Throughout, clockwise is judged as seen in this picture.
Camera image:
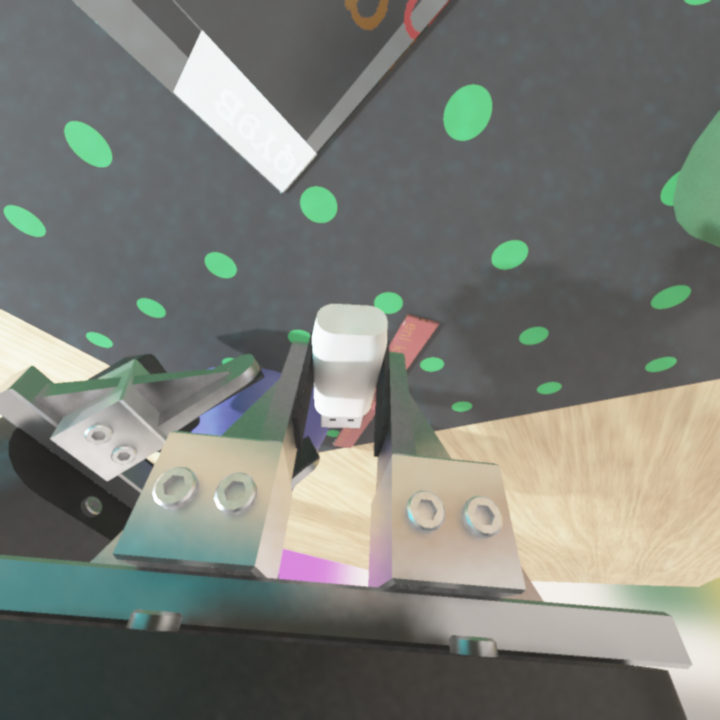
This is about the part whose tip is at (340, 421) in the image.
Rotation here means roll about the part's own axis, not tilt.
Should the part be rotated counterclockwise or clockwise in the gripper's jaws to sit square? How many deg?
clockwise, 5.0 deg
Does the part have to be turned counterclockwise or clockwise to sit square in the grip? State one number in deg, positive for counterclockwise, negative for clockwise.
-5.0
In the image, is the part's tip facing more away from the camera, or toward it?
away
